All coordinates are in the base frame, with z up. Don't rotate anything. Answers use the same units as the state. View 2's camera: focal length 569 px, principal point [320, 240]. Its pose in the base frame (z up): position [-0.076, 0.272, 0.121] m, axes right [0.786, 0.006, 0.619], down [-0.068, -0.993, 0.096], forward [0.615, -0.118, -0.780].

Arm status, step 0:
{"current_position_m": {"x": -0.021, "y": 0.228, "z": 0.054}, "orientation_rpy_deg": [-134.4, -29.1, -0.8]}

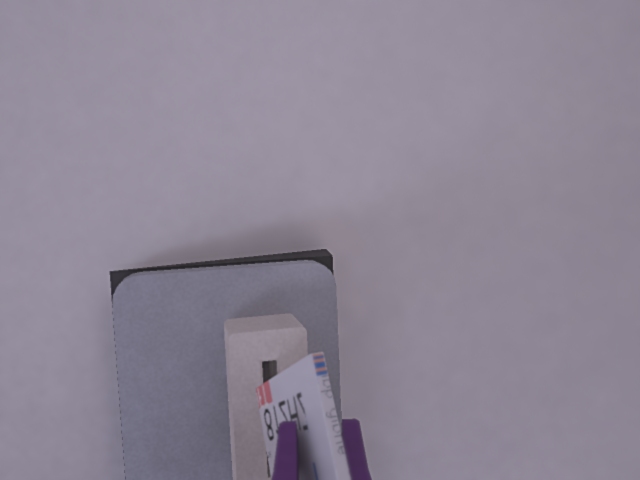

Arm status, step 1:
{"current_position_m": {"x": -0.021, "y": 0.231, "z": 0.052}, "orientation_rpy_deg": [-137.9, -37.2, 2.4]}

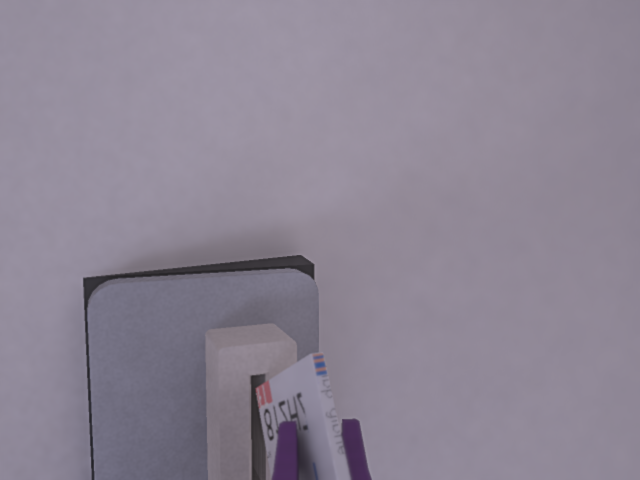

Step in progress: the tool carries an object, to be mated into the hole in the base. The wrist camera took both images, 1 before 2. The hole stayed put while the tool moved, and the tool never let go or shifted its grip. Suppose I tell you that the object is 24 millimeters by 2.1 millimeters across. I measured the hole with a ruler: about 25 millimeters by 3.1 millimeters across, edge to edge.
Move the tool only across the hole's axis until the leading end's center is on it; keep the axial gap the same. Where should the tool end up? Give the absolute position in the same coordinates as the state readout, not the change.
{"x": -0.021, "y": 0.231, "z": 0.052}
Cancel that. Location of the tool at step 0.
{"x": -0.021, "y": 0.228, "z": 0.054}
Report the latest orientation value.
[-137.9, -37.2, 2.4]
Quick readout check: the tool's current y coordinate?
0.231 m
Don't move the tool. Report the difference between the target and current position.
{"x": 0.000, "y": 0.000, "z": 0.000}
